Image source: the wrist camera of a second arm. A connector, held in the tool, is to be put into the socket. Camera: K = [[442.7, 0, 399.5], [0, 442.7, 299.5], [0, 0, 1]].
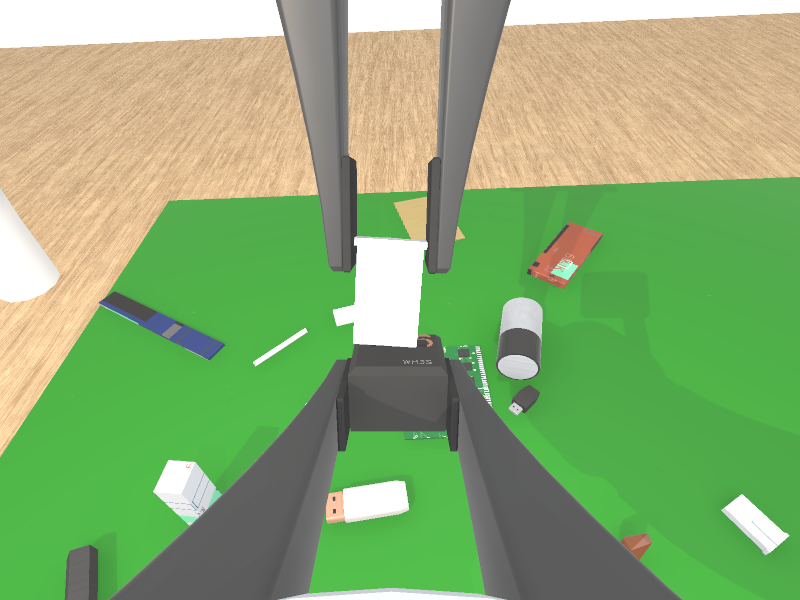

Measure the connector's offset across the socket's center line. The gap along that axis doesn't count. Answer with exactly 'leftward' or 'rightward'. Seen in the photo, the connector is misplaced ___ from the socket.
leftward
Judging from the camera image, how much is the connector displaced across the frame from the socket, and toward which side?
3.8 mm toward the left
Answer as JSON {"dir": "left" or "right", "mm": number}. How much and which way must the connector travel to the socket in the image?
{"dir": "right", "mm": 3.8}
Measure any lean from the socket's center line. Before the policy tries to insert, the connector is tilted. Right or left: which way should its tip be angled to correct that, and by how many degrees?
Right, 4 degrees
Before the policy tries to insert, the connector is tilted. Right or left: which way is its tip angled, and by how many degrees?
Left, 4 degrees
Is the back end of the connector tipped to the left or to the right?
right
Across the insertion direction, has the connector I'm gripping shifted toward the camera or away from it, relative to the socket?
It has shifted toward the camera.
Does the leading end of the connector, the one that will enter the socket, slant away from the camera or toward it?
toward
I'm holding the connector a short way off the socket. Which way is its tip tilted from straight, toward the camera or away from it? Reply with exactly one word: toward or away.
toward
